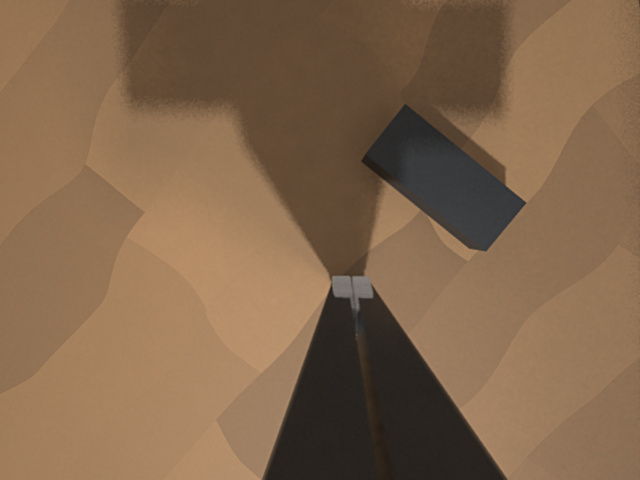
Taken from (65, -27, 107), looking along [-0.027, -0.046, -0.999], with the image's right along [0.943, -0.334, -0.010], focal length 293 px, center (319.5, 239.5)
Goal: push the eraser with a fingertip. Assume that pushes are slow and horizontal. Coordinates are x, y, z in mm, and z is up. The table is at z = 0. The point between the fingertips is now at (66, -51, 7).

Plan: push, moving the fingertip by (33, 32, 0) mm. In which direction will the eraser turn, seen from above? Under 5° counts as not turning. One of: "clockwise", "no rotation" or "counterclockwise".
clockwise
